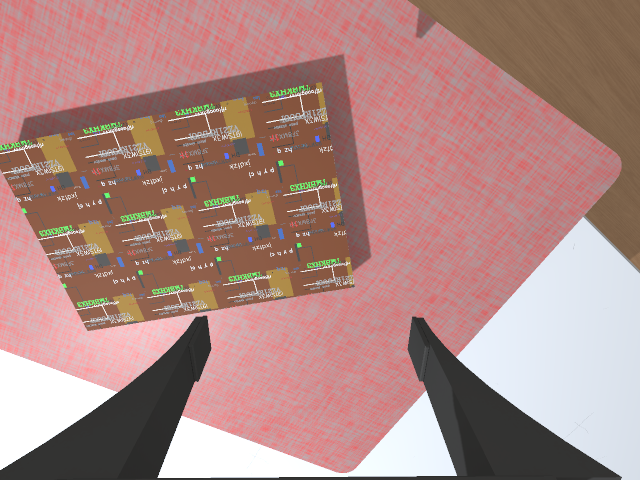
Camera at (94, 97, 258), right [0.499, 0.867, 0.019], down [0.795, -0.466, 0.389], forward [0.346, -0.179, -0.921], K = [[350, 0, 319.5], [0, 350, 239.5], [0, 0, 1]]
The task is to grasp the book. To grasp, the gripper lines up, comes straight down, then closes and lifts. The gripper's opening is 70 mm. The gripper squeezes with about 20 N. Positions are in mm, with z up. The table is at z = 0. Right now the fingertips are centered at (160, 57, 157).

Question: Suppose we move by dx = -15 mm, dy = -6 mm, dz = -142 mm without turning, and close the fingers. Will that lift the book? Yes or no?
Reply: No
